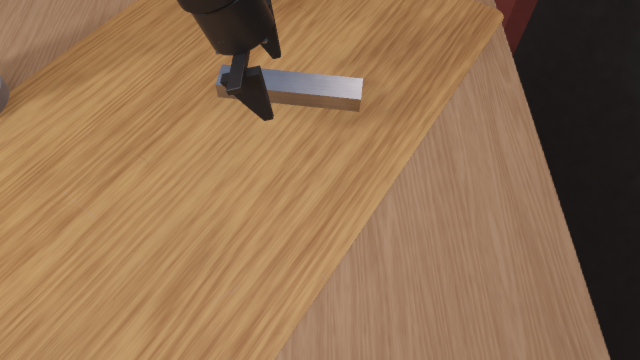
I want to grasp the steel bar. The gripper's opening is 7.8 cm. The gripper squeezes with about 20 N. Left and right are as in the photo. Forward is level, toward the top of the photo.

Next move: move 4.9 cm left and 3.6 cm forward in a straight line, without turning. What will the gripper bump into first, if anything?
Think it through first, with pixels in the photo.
Path of the gripper's tip: [273, 86] to [226, 59]
Height above the table: 4.6 cm to 4.7 cm
Nothing is in the way.
Answer: Nothing
